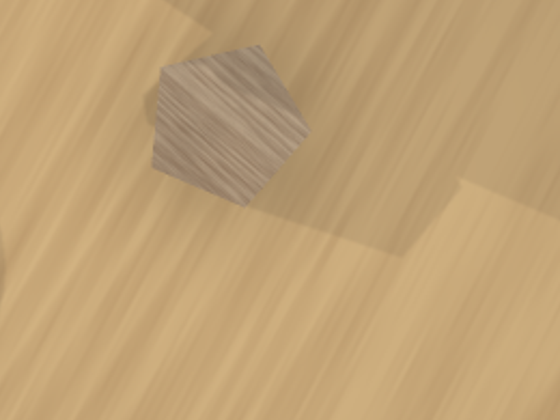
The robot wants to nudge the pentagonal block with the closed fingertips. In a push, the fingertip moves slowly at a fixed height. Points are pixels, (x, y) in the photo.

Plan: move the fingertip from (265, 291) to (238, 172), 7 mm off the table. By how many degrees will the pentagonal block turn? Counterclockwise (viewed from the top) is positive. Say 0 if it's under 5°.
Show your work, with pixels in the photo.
In the photo, it goes mostly up.
The center of mass is at (224, 127).
The push's line passes through the center of mass.
Pushing up, through the center of mass, slides it with almost no turn.
Answer: 0
